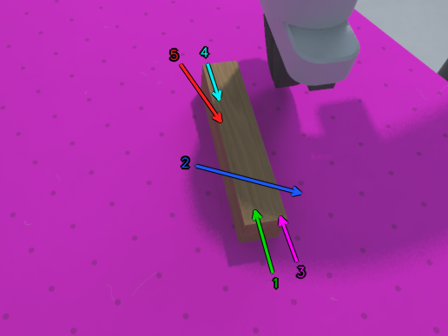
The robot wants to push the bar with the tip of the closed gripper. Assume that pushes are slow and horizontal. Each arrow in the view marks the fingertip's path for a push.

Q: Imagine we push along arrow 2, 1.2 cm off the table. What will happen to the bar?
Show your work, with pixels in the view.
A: The push goes from (196, 166) to (300, 193).
In the view, it goes mostly right.
The center of mass is at (237, 145).
The push's line passes below the center of mass.
Pushing right, below the center of mass, turns it counterclockwise.
Answer: It slides, and turns counterclockwise by about 35° (seen from above).
